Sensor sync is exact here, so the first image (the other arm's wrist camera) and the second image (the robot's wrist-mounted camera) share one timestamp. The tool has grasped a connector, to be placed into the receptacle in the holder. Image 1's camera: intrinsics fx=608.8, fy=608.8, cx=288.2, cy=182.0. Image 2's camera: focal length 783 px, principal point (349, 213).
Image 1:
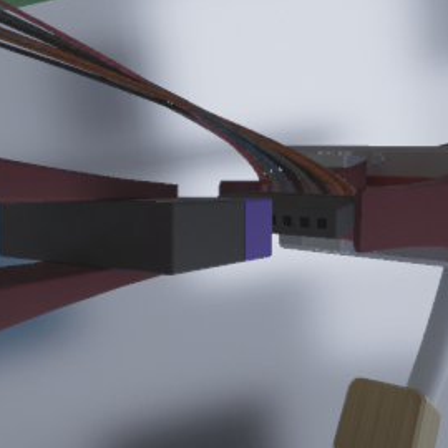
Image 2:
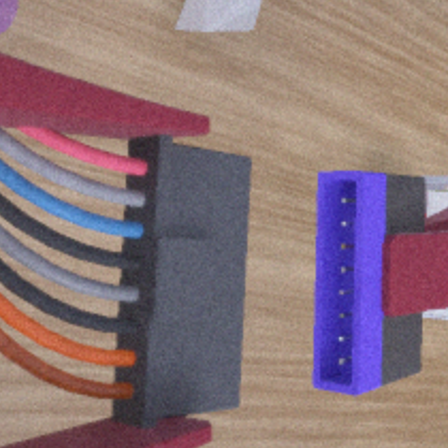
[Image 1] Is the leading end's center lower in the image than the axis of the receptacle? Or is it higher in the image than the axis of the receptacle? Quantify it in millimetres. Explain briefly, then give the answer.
Leading end at (263, 219), receptacle at (182, 223)
Gap along the axis ≈ 29.6 mm
Pushed straight in, it lands at (173, 227)
Its miss has a component of 3.1 px toward the bottom of the picture
Scale that way ≈ 5.38 px/mm
Offset = 3.1 / 5.38 = 0.6 mm
Answer: lower, 0.6 mm
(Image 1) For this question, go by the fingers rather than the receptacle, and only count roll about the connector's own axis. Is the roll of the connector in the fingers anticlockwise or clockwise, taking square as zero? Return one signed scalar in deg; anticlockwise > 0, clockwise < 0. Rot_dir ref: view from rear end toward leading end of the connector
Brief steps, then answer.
Across its leading end, its midline runs from (262, 204) to (263, 233)
Square in the fingers, that would run from (262, 204) to (263, 233)
So it's rolled about 0°
Answer: 0
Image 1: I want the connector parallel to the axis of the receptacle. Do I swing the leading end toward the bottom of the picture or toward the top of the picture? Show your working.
Leading end at (263, 219)
10 mm back along its center line: (283, 211)
If it were straight, that would be at (286, 217)
The difference has a component of 5.8 px toward the top of the picture
At about 4.13 px/mm, that's 5.8 / 4.13 = 1.4 mm
Its rear end leans asin(1.4 / 10) = 8° that way, so its leading end points toward the bottom of the picture
Answer: up
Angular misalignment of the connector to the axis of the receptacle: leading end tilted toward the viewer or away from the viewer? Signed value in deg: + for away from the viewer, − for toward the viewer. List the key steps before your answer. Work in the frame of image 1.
Leading end at (263, 219)
10 mm back along its center line: (283, 211)
If it were straight, that would be at (286, 217)
The difference has a component of 2.2 px away from the viewer
At about 3.47 px/mm, that's 2.2 / 3.47 = 0.6 mm
Its rear end leans asin(0.6 / 10) = 3° that way, so its leading end points toward the viewer
Answer: -3
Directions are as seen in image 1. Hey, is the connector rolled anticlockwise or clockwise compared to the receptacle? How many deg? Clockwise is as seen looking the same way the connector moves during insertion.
anticlockwise, 2°
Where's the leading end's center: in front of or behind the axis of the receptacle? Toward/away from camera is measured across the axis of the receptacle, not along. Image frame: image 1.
behind
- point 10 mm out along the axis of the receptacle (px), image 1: (217, 220)
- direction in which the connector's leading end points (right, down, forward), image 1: [-0.46, 0.13, -0.88]
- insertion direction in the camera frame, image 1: [-0.53, 0.00, -0.85]
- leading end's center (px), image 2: (231, 280)
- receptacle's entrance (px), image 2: (337, 281)
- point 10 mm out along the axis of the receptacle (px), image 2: (305, 285)
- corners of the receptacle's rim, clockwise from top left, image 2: (324, 179), (356, 179), (351, 386), (319, 380)
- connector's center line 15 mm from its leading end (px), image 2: (146, 278)
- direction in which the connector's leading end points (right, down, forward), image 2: [0.65, 0.08, 0.76]
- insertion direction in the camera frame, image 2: [0.54, 0.00, 0.84]
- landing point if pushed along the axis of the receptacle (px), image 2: (341, 268)
